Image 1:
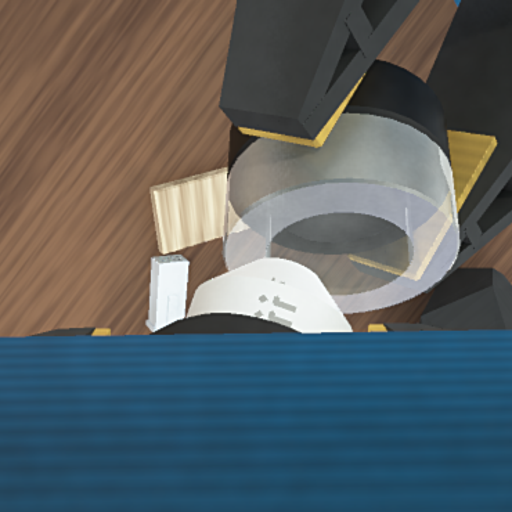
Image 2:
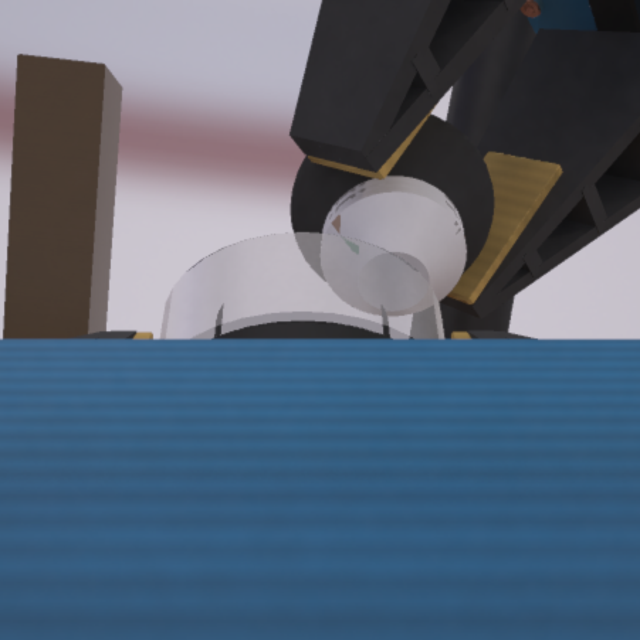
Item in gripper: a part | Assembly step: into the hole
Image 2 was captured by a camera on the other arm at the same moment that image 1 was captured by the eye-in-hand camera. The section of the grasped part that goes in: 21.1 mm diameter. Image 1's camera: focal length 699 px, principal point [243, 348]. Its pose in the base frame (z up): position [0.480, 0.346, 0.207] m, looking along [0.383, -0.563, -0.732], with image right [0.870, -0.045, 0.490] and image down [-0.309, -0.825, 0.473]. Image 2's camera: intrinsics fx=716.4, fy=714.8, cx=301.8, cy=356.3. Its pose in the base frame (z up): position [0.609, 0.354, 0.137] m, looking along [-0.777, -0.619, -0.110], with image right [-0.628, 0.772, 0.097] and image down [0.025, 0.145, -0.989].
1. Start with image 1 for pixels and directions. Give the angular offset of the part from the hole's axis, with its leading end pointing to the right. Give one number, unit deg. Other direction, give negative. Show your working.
Leading end at [285, 278]
10 mm back along its center line: [264, 345]
If it were straight, that would be at [283, 346]
The difference has a component of 19.4 px to the left
At about 7.93 px/mm, that's 19.4 / 7.93 = 2.4 mm
Its rear end leans asin(2.4 / 10) = 14° that way, so its leading end points to the right
So: 14
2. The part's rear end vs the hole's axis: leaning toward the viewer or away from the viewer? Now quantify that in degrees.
2 degrees away
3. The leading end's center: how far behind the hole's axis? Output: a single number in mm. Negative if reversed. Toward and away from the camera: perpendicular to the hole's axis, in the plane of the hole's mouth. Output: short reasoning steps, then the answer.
Image 1: leading end at [285, 278], hole at [338, 257]
Image 2: leading end at [393, 282], hole at [302, 330]
Let g be the gap along the axis, d the offset away from image 1's camera, and s the offset to the right in image 1
s ≈ -7.5 mm
In image 1 it looks 2.4 mm out along the axis: 0.83 g + 0.56 d + 0.02 s = 2.4
In image 2 it looks 12.7 mm across the axis (right is positive): -0.89 d - 0.45 s = 12.7
Solving: g = 10.1 mm, d = -10.5 mm
So: -10.5
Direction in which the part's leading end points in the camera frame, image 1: [0.28, -0.89, 0.37]
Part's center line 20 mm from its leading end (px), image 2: [390, 212]
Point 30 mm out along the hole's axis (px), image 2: [302, 177]
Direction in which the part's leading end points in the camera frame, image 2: [-0.07, 0.64, -0.77]
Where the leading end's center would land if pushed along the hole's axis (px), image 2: [399, 340]
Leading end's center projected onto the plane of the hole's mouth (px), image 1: [286, 216]
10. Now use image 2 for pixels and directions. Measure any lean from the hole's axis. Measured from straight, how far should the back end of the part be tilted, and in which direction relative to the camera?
14°, toward the camera
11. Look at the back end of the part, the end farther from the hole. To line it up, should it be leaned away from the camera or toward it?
Toward it
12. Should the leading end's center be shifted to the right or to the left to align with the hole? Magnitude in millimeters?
12.5 mm left
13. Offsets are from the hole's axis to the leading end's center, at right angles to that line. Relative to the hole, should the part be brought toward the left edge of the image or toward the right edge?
It should be brought toward the left edge.
